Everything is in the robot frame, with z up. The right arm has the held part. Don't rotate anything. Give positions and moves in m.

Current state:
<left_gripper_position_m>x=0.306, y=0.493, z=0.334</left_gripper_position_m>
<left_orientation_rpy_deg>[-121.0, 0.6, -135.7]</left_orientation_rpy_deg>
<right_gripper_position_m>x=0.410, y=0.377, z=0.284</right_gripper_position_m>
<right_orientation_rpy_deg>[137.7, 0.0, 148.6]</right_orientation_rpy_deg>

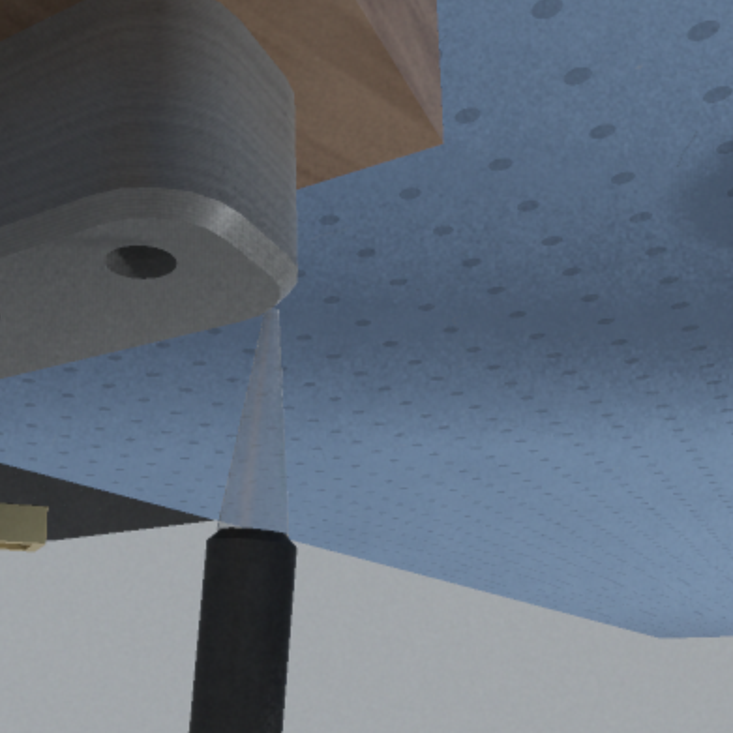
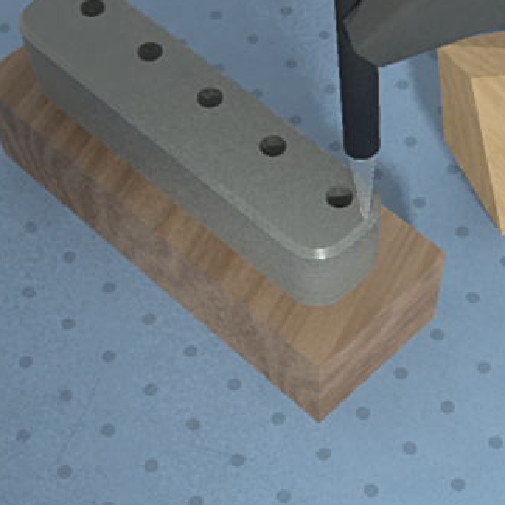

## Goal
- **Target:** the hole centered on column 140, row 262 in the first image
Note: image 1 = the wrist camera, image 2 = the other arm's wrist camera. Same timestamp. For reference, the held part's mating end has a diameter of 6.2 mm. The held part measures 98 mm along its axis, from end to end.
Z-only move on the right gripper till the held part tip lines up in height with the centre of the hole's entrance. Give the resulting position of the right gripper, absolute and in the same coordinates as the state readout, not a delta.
x=0.410, y=0.377, z=0.278
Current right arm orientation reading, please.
[137.7, 0.0, 148.6]
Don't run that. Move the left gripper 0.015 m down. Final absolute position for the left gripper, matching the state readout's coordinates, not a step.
x=0.306, y=0.493, z=0.319
